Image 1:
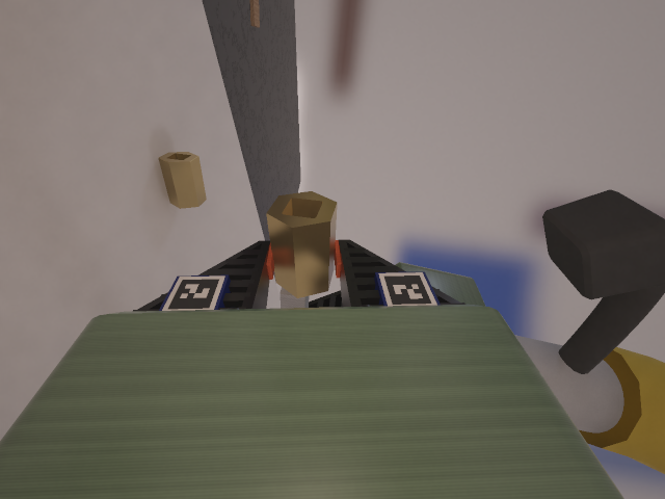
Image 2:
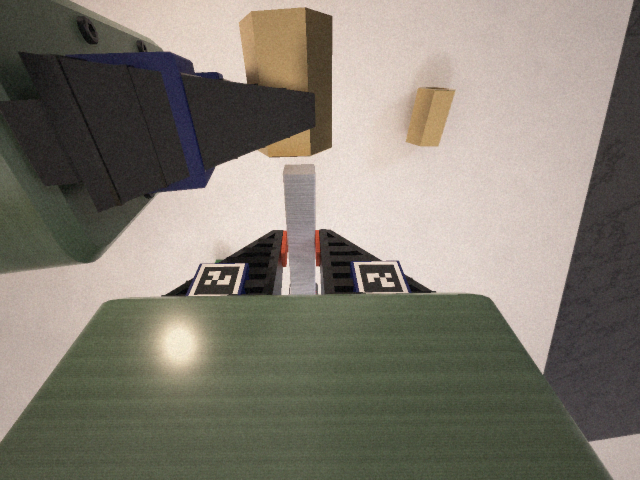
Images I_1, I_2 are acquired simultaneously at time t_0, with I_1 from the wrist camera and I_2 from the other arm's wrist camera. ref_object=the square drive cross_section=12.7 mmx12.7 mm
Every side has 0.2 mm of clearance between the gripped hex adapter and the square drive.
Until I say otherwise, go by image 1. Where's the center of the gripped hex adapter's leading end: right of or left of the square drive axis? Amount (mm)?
4.9 mm right
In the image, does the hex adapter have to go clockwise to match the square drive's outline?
No.
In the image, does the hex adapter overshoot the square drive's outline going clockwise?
Yes.
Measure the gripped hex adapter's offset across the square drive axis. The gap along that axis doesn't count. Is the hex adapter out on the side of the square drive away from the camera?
No
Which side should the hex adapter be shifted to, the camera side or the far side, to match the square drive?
The far side, 2.6 mm.
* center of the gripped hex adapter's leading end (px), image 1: (305, 276)
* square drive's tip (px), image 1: (295, 286)
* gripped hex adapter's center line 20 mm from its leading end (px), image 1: (304, 242)
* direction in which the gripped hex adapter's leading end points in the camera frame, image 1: [-0.01, 0.77, 0.64]
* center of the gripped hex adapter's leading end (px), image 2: (293, 149)
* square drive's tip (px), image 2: (299, 169)
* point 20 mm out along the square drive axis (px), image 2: (297, 114)
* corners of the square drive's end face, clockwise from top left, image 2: (284, 164), (314, 164), (315, 174), (282, 174)
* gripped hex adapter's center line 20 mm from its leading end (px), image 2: (289, 86)
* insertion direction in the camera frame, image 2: [0.01, 0.83, 0.56]
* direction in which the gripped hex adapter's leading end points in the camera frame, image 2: [0.04, 0.85, 0.52]
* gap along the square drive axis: 9.2 mm
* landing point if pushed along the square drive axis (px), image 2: (294, 173)
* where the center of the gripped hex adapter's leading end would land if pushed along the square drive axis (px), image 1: (305, 290)
